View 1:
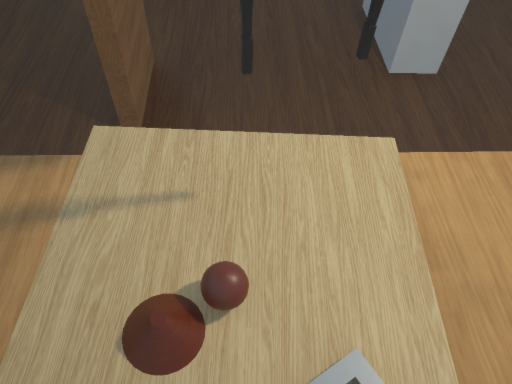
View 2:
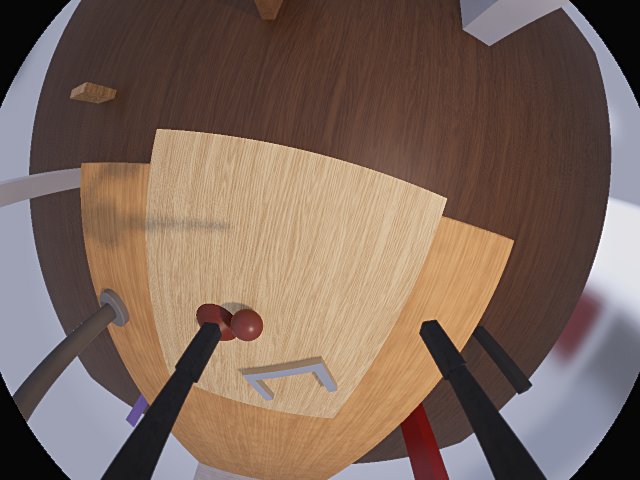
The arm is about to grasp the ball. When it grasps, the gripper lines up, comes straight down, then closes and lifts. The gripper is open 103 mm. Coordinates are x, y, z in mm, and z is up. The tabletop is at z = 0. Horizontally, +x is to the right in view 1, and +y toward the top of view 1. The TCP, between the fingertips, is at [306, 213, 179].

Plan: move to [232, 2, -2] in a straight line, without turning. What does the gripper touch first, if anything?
The cone
